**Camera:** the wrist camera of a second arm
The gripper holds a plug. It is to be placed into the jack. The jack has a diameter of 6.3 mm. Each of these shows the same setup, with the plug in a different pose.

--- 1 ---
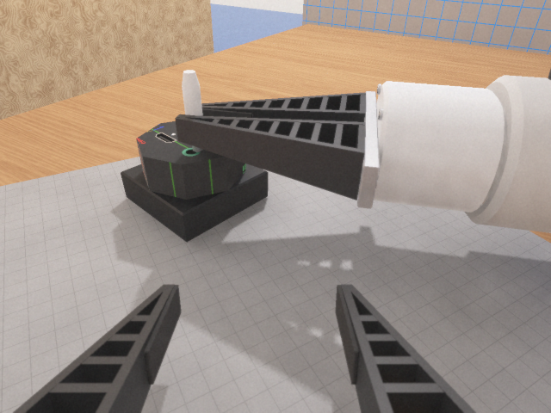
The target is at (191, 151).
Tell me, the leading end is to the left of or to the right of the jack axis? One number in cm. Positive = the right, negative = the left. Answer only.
0.4

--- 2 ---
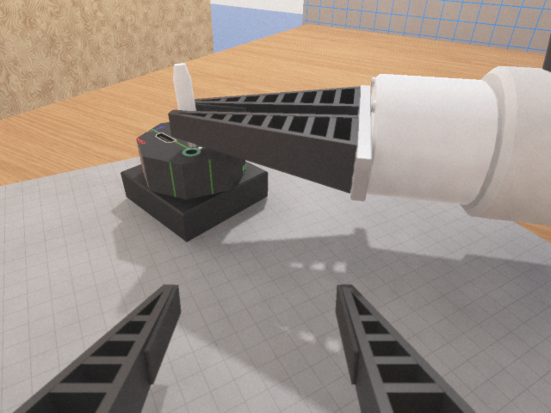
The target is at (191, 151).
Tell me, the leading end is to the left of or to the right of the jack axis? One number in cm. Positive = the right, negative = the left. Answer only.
0.1

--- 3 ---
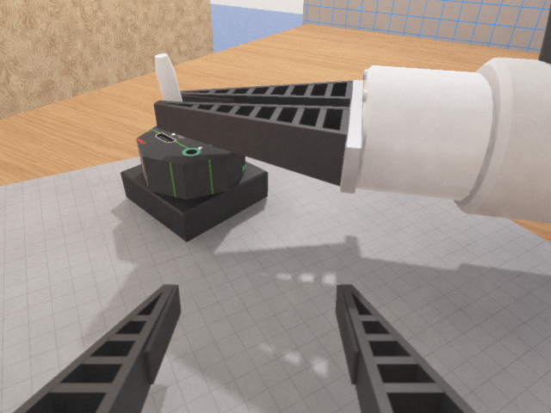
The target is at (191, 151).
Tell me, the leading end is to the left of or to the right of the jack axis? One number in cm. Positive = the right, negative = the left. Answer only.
-0.3

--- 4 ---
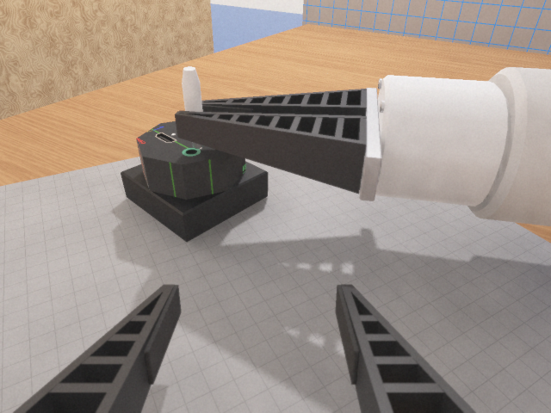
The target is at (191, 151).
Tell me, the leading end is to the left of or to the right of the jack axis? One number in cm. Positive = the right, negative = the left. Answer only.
0.4

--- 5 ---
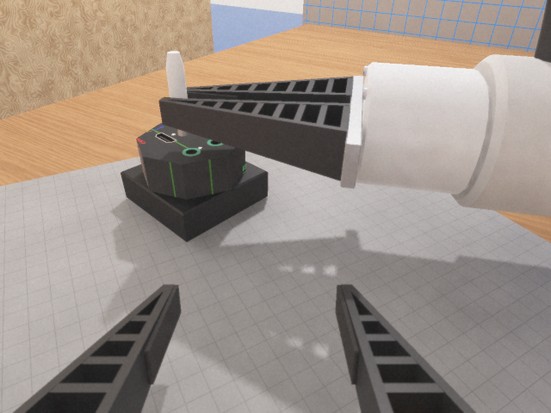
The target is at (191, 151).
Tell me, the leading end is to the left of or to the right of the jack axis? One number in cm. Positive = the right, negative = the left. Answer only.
-0.3

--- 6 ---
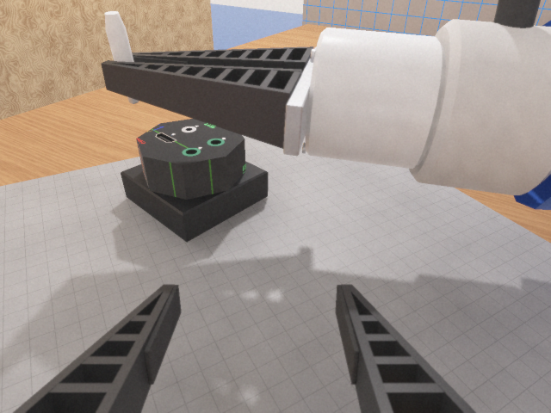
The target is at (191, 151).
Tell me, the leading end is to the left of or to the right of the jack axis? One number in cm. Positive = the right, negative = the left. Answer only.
-2.5

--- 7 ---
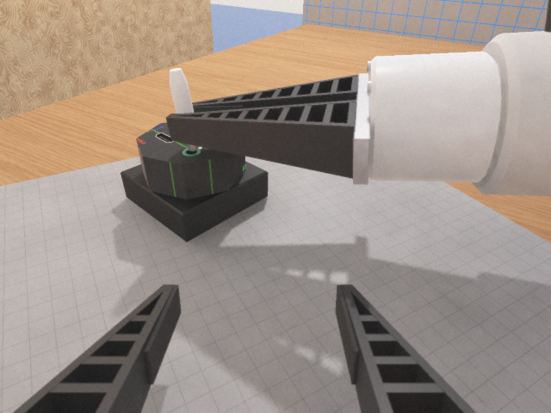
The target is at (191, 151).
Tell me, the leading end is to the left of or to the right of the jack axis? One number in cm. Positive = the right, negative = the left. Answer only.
0.1
